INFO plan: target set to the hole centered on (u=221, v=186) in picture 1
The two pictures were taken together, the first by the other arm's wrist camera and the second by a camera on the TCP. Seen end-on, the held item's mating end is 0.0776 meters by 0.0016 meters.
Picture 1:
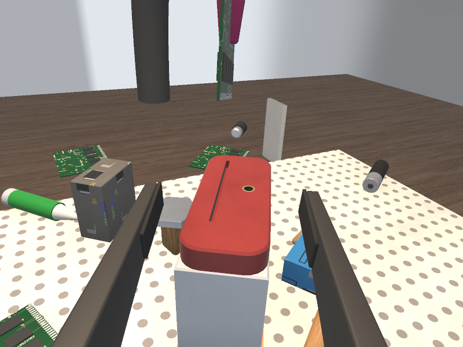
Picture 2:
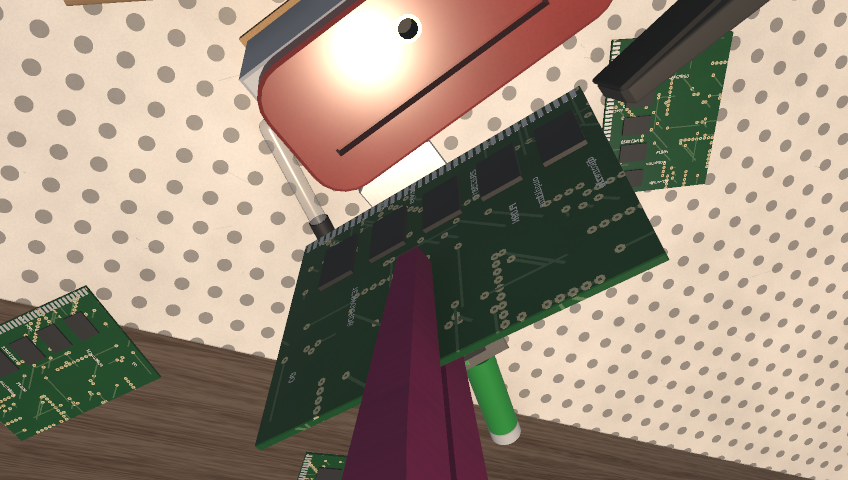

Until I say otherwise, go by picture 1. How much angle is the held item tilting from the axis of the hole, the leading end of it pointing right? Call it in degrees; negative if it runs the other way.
-1
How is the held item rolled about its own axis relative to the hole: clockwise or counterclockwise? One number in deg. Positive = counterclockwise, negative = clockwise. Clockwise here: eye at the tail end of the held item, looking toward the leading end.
1
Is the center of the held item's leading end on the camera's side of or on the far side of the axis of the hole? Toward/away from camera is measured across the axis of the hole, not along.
Far side
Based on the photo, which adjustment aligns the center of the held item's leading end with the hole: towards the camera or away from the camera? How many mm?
17 mm towards
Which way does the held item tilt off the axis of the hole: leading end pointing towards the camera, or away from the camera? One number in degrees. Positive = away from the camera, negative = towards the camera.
-14
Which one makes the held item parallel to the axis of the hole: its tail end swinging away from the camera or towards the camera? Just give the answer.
Towards
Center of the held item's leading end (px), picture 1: [225, 99]
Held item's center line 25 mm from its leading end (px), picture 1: [227, 57]
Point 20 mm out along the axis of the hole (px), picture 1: [221, 158]
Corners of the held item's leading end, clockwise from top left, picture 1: [216, 100], [229, 99], [231, 99], [219, 100]
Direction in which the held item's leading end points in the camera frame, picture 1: [-0.06, 0.97, 0.23]
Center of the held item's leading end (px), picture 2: [433, 174]
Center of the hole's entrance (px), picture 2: [440, 78]
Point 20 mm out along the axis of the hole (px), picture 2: [456, 94]
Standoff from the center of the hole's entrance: 53 mm
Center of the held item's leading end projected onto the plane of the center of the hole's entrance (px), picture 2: [397, 113]
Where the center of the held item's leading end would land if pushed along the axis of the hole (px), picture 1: [223, 174]
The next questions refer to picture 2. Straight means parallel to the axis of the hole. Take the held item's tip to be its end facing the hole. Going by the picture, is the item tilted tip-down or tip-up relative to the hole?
tip-up
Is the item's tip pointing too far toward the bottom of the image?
No
